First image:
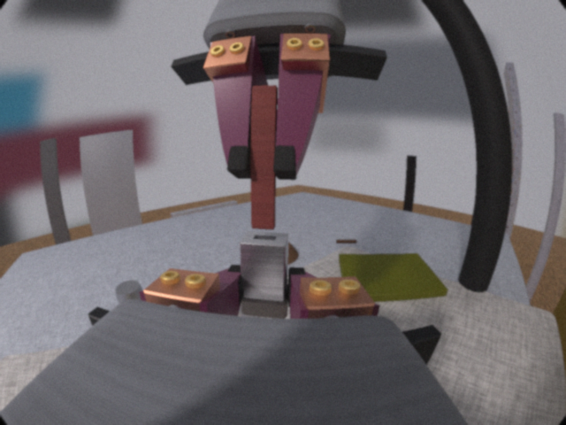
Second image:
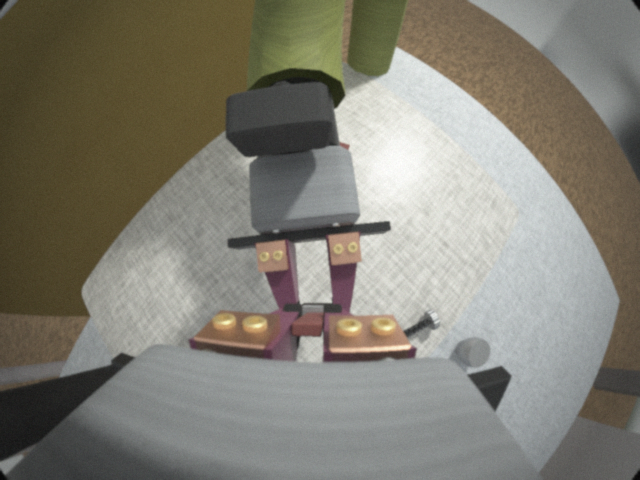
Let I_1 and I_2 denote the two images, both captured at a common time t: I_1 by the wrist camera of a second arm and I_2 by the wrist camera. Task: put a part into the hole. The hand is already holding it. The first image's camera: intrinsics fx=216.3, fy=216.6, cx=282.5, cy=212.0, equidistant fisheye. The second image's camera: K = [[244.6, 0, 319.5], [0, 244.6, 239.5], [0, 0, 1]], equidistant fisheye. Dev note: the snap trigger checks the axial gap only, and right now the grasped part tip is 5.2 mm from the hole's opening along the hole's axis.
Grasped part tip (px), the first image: [263, 227]
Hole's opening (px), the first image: [264, 237]
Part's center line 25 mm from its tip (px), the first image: [263, 164]
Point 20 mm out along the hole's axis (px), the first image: [264, 190]
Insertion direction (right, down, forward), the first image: [-0.02, 0.96, 0.27]
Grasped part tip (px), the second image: [315, 316]
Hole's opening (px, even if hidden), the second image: [315, 319]
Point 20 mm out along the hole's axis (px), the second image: [313, 324]
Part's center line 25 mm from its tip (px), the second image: [312, 320]
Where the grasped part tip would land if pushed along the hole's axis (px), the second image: [315, 315]
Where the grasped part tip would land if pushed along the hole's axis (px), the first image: [263, 239]

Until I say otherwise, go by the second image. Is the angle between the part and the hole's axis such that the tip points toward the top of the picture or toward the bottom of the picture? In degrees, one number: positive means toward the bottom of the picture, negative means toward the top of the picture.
0

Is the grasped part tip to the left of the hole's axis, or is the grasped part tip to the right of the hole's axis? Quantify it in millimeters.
0.1 mm right

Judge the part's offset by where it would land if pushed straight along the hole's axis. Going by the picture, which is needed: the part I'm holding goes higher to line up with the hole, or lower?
lower

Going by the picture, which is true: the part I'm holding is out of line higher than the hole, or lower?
higher

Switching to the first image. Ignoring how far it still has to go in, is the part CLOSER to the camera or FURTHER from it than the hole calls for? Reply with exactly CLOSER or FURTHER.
CLOSER

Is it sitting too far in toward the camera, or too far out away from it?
Too far in toward the camera
